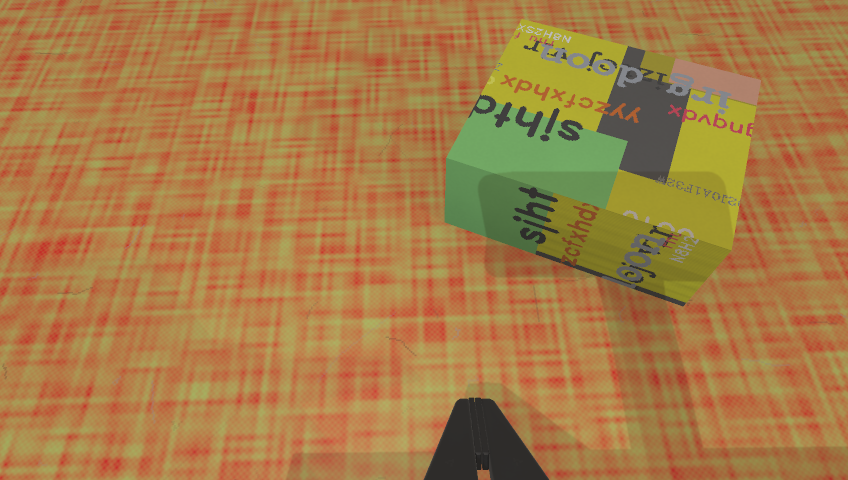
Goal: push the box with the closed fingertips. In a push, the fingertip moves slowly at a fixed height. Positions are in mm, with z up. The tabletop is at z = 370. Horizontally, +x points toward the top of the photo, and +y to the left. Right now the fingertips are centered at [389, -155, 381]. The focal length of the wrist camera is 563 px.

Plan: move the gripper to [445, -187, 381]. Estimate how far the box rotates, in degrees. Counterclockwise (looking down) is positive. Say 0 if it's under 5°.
0
